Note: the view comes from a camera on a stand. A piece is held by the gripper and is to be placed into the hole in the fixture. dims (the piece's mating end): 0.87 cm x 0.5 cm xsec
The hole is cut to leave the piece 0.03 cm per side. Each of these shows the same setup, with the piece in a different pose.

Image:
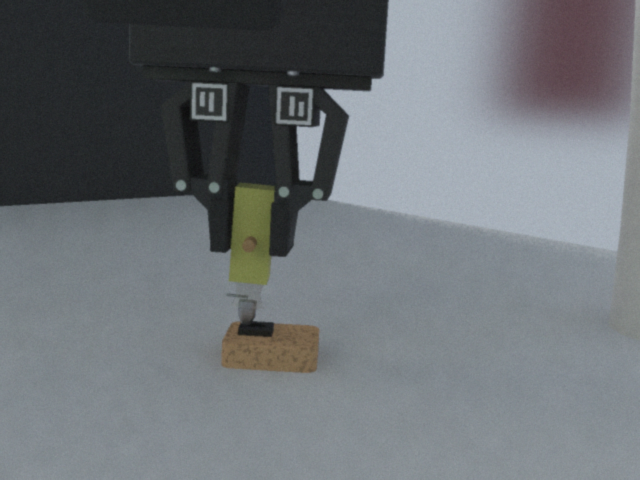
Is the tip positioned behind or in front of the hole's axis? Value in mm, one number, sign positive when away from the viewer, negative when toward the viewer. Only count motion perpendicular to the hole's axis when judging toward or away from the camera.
1
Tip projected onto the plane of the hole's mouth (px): (246, 324)

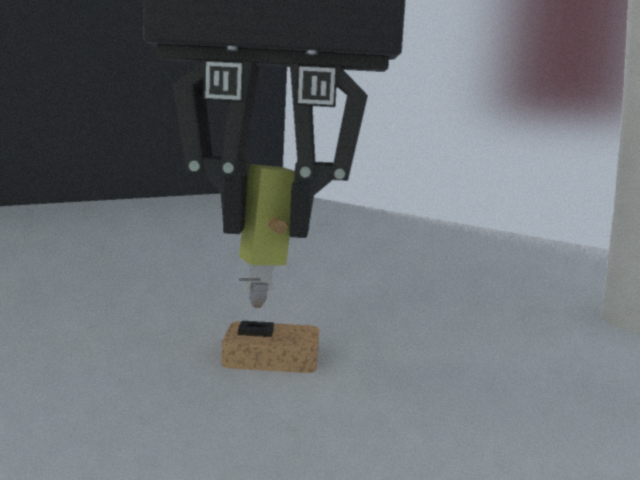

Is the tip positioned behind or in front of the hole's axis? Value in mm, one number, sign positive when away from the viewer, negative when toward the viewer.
-1
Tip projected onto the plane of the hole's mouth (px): (256, 325)

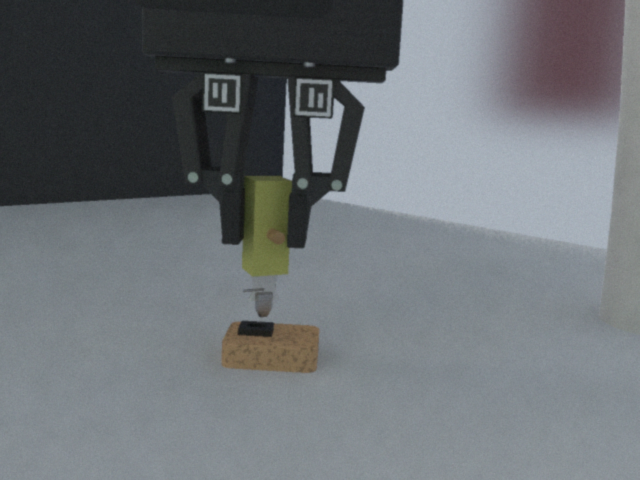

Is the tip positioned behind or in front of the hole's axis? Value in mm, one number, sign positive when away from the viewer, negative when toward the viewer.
1
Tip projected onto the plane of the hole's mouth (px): (262, 324)

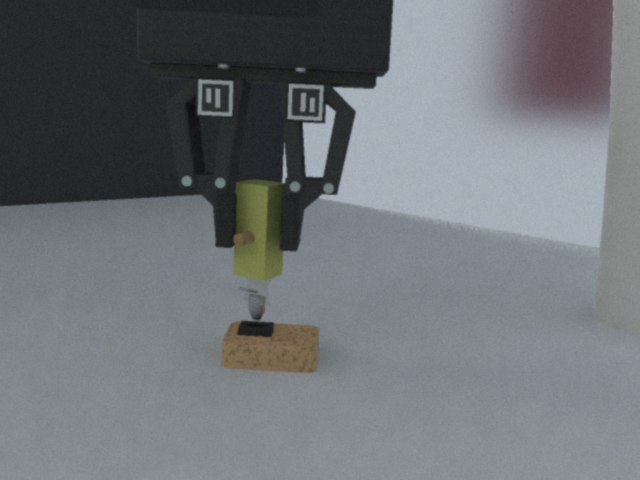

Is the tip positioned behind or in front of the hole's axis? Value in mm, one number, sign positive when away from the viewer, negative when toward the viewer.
4
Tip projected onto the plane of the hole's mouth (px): (256, 322)

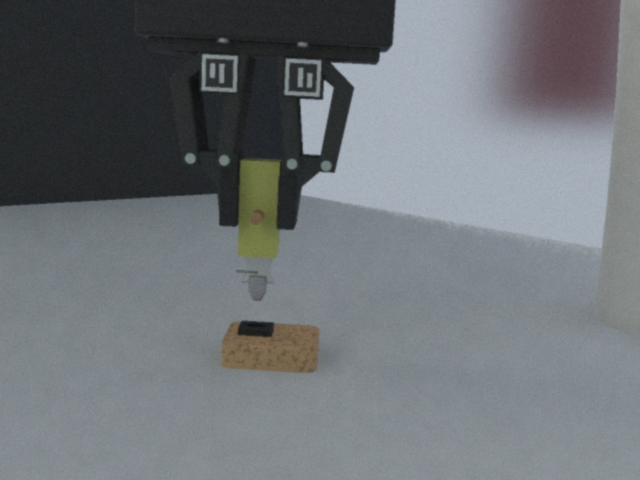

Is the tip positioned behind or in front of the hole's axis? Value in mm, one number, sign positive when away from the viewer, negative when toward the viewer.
0
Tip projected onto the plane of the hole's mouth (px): (256, 324)

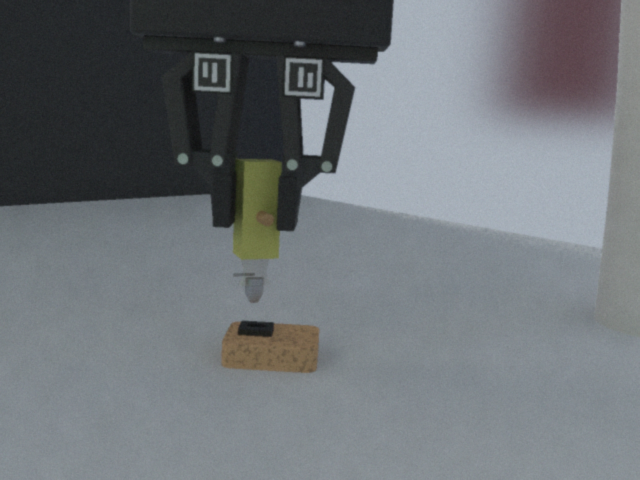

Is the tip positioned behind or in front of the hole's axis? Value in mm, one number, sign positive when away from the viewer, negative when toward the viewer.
-3
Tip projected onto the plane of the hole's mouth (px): (252, 327)

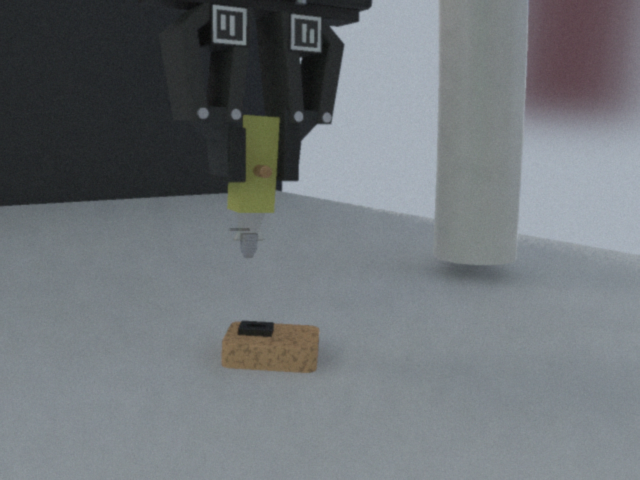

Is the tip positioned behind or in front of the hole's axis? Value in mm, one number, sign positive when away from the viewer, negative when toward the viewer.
5
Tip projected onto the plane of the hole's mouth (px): (245, 321)

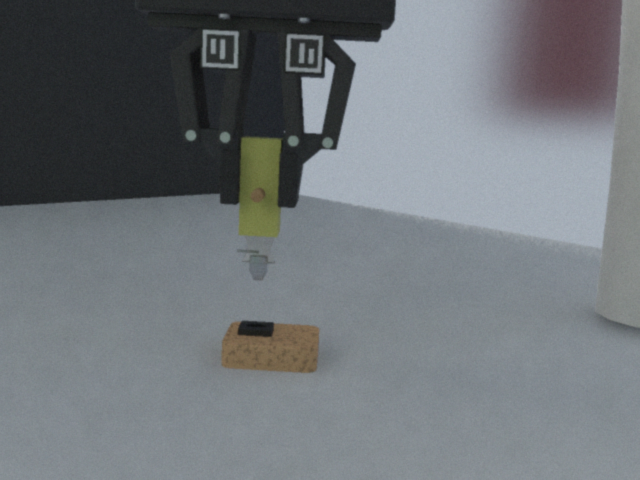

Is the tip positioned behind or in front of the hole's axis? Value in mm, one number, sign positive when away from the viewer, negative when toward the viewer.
0
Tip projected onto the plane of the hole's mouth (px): (256, 325)
